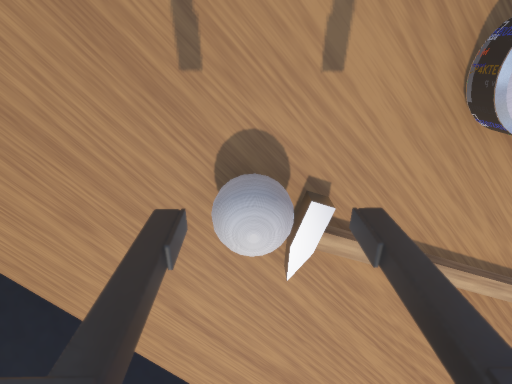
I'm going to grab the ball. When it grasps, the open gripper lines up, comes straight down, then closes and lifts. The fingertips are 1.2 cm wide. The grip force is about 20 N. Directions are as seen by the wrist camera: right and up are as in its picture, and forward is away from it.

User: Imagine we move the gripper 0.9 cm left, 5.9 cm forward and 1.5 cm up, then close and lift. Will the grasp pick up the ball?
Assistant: No.

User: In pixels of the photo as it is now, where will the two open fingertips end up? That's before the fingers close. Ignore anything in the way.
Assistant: (194, 189) and (309, 188)

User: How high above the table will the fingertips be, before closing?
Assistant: 3.9 cm
